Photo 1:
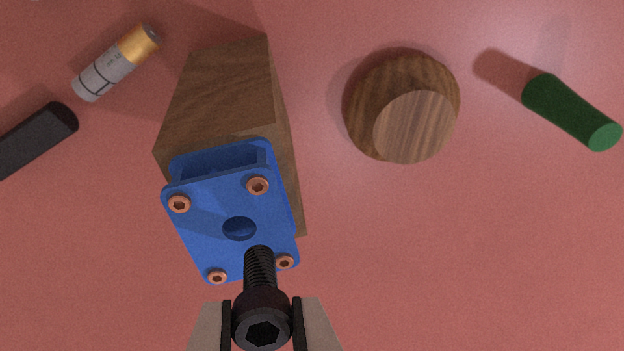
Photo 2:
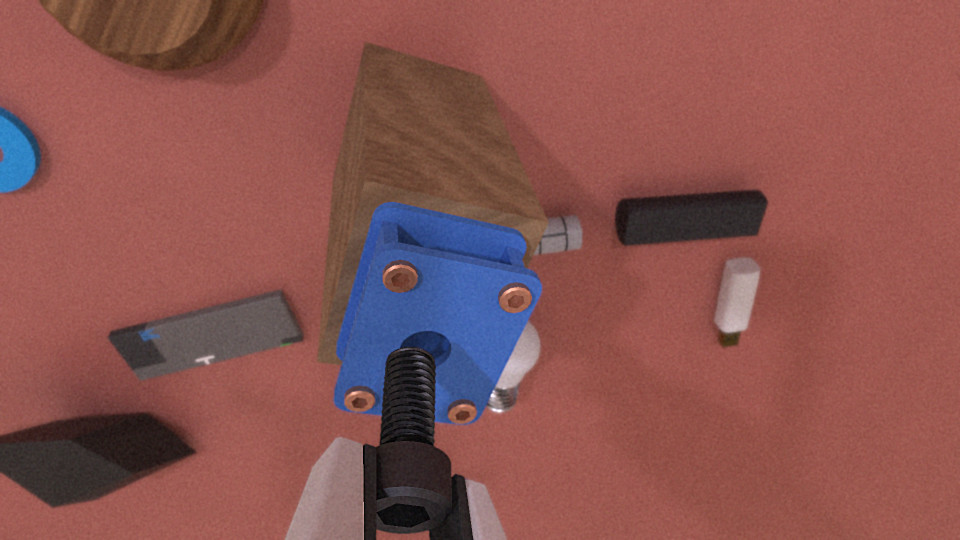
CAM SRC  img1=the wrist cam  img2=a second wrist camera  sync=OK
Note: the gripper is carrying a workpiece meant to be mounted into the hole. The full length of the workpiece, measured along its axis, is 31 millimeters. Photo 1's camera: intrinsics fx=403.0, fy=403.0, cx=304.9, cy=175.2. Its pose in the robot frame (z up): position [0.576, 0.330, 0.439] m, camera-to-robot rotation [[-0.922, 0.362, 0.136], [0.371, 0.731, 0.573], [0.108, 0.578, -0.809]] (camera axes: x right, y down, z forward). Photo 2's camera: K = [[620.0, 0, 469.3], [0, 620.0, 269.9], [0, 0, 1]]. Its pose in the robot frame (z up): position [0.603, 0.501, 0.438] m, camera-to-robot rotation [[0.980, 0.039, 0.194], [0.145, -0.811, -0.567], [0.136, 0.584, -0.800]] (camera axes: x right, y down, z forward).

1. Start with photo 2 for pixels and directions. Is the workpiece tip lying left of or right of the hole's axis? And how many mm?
left, 3.2 mm

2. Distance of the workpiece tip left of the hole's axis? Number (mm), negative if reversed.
3.2

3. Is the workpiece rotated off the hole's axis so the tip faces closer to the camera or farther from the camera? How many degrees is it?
closer, 7.4°

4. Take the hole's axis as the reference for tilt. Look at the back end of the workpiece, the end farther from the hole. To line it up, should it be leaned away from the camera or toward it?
Toward it

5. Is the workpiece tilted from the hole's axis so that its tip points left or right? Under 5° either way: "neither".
right

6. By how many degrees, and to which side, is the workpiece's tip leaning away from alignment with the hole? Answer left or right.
6.0 degrees, right

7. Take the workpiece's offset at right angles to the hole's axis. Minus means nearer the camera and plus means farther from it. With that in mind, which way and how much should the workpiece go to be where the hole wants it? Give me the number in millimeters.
+6.4 mm

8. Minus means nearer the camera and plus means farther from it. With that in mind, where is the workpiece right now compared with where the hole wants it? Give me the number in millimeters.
-6.4 mm
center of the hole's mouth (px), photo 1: (239, 228)
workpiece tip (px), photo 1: (259, 256)
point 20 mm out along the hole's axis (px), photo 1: (237, 276)
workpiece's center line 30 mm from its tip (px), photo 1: (262, 330)
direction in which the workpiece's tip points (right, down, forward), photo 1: [-0.13, -0.44, 0.89]
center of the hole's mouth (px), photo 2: (425, 350)
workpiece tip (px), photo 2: (410, 361)
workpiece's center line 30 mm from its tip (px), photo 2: (404, 508)
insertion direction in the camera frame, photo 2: [-0.14, -0.58, 0.80]
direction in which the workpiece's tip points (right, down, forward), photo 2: [-0.03, -0.69, 0.72]
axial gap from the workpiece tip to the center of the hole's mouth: 9.3 mm
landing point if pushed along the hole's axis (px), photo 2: (408, 329)
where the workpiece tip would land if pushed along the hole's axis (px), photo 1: (258, 235)
